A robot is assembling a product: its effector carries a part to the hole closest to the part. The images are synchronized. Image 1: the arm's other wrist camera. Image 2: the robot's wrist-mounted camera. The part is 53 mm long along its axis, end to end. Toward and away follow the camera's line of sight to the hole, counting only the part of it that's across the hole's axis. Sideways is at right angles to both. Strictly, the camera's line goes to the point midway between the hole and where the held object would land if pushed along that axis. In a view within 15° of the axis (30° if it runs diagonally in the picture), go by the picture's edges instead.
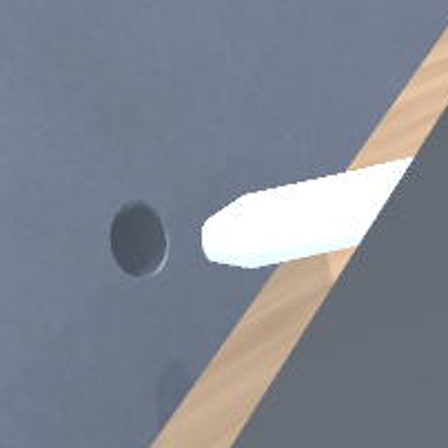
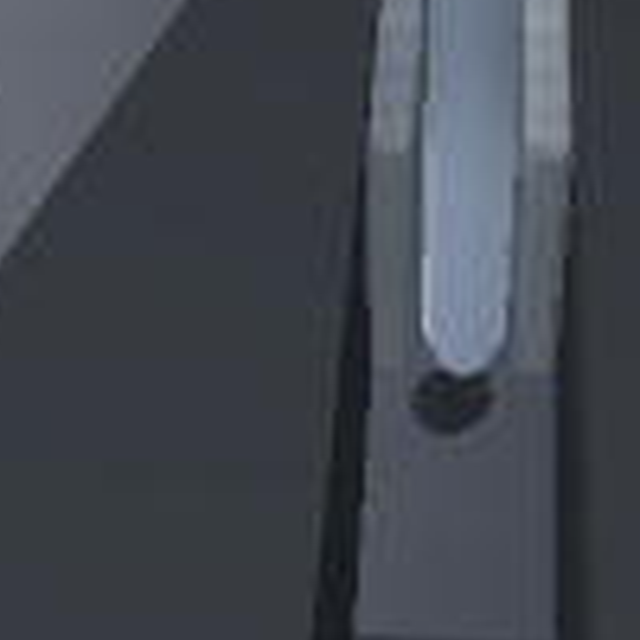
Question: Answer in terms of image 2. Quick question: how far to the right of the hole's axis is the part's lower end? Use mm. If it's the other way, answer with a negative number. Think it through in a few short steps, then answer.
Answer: Tip at (463, 356), hole at (452, 398)
Gap along the axis ≈ 5.9 mm
Pushed straight in, it lands at (487, 395)
Its miss has a component of 31.8 px right
Scale that way ≈ 14.03 px/mm
Offset = 31.8 / 14.03 = 2.3 mm
Answer: +2.3
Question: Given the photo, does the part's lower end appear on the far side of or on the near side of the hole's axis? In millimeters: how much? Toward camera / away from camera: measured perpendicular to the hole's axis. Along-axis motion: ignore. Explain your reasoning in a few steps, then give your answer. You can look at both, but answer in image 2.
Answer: Image 2: tip at (463, 356), hole at (452, 398)
Image 1: tip at (211, 239), hole at (140, 239)
Let g be the gap along the axis, d the offset away from image 2's camera, and s the offset to the right in image 2
s ≈ 2.3 mm
In image 2 it looks 2.1 mm out along the axis: 0.55 g + 0.83 d - 0.01 s = 2.1
In image 1 it looks 2.3 mm across the axis (down is positive): -0.86 d + 0.52 s = 2.3
Solving: g = 5.8 mm, d = -1.3 mm
Answer: near side, 1.3 mm
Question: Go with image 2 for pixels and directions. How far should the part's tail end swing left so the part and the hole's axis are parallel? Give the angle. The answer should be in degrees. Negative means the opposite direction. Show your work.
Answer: Tip at (463, 356)
30 mm back along its center line: (473, 46)
If it were straight, that would be at (313, 110)
The difference has a component of 171.0 px right
At about 16.91 px/mm, that's 171.0 / 16.91 = 10.1 mm
Its tail end leans asin(10.1 / 30) = 20° that way, so its tip points left
Answer: +20
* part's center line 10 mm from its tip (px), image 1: (327, 213)
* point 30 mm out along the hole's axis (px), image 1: (422, 113)
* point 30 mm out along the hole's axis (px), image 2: (305, 170)
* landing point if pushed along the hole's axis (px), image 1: (159, 262)
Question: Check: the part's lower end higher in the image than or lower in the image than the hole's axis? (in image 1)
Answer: lower
